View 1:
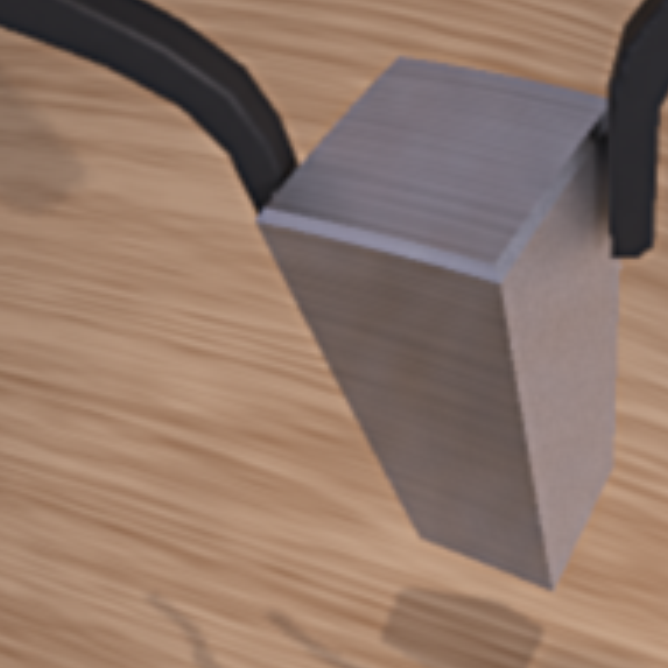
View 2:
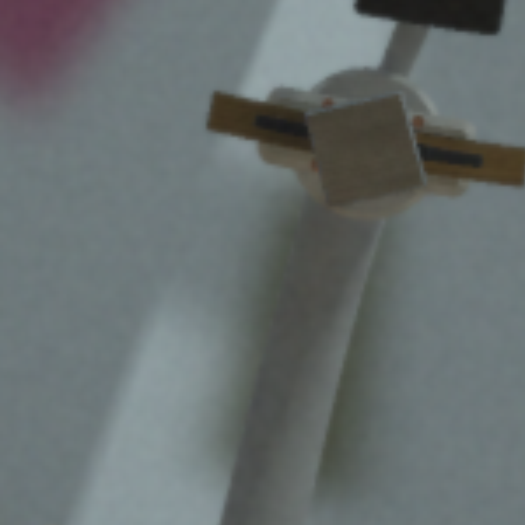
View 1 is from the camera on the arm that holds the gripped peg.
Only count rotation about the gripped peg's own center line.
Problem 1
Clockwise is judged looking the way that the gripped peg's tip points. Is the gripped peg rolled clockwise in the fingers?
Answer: Yes

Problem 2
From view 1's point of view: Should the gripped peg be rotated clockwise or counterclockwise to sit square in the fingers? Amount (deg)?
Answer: 24° counterclockwise

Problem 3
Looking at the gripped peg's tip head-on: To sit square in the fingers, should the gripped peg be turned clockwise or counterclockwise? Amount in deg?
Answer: 24° clockwise
